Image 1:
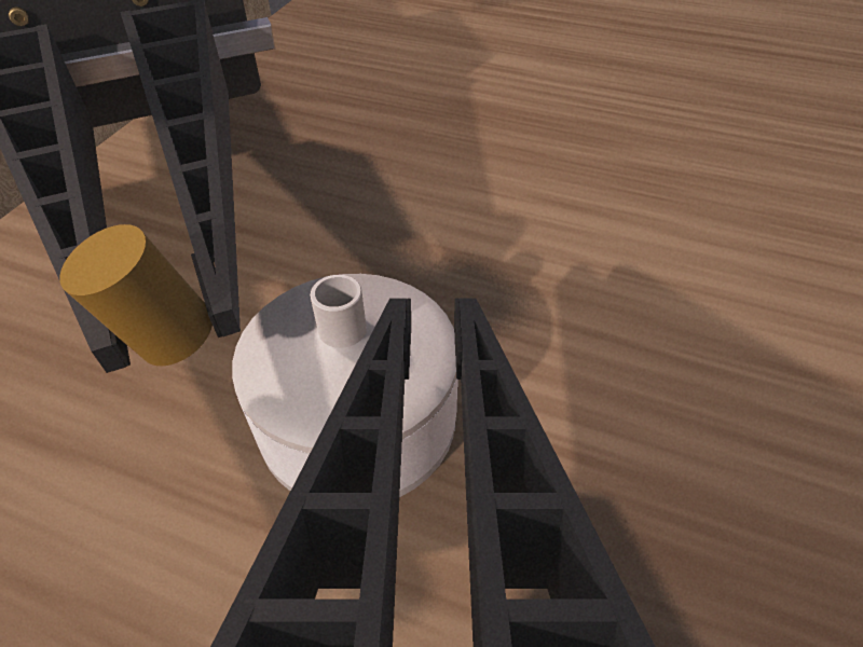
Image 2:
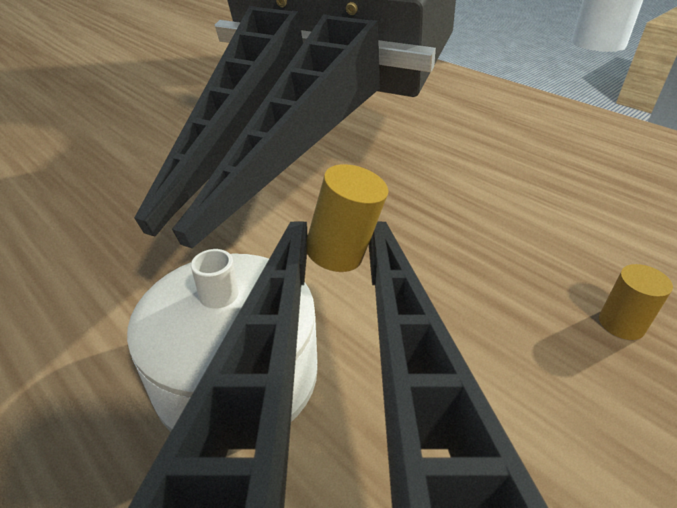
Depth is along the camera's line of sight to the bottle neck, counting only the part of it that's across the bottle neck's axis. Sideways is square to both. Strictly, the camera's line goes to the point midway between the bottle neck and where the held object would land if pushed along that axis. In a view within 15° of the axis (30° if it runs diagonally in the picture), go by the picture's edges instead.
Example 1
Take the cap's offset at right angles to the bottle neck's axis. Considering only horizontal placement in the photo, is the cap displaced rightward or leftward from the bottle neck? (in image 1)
It's displaced leftward.
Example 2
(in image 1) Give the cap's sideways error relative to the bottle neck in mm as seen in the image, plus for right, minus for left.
-37 mm
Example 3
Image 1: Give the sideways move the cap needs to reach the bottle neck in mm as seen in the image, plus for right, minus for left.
+37 mm
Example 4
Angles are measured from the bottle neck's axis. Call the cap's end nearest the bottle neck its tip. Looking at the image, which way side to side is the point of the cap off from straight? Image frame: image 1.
Right
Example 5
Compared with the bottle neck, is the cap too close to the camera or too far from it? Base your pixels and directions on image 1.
Too close
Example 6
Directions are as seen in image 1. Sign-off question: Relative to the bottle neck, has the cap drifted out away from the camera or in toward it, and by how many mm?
In toward the camera, 2 mm
